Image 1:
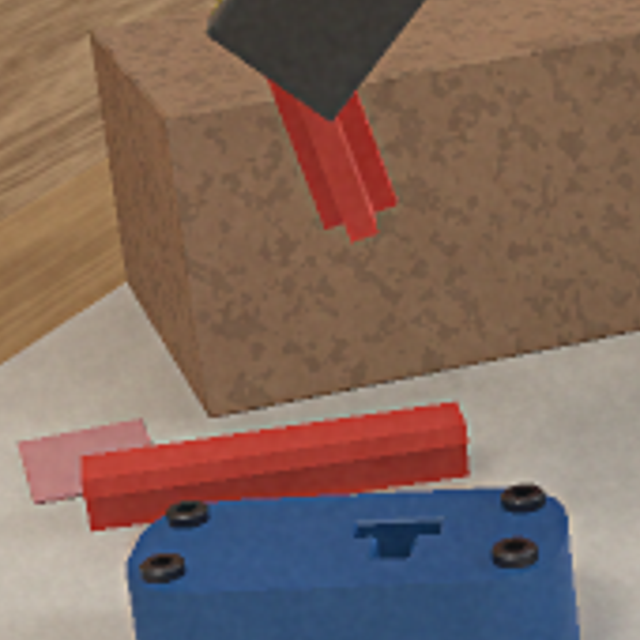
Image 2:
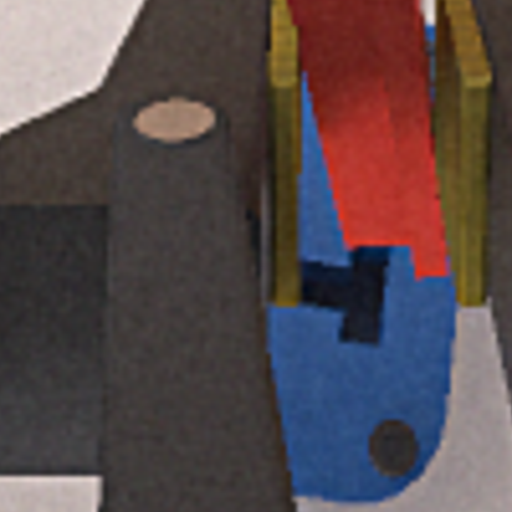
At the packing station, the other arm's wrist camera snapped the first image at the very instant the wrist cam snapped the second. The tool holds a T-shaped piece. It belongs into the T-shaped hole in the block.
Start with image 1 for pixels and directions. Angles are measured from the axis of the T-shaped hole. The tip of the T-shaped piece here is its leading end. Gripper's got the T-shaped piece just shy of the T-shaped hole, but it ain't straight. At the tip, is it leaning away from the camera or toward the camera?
Away

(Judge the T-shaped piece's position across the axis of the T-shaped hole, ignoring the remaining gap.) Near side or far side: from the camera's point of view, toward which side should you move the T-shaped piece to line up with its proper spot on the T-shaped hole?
Near side

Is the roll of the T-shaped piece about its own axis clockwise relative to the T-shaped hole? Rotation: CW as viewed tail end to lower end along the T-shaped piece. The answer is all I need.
No

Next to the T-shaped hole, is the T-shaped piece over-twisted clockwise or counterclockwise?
counterclockwise

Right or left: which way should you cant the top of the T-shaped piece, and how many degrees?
Right, 13 degrees

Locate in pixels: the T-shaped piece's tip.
[362, 223]

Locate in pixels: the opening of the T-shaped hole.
[394, 538]

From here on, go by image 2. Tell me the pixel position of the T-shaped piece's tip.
[395, 227]

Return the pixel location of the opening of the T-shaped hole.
[339, 286]

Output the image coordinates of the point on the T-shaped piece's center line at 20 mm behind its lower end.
[376, 122]

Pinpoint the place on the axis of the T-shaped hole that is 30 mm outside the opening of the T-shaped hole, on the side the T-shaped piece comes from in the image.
[339, 235]

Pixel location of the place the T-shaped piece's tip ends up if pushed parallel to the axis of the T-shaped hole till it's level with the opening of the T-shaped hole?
[384, 293]

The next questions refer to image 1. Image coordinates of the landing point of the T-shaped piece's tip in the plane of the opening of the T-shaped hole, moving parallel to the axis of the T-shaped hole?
[399, 519]

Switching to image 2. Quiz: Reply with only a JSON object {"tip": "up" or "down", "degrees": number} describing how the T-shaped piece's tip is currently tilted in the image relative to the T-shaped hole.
{"tip": "down", "degrees": 13}

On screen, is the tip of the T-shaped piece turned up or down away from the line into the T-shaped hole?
down

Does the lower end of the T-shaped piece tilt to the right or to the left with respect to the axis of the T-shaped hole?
Right

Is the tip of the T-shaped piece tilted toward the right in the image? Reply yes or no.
yes

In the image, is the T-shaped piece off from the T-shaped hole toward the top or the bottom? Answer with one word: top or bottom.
bottom

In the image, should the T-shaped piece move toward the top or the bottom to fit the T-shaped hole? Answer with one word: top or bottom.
top
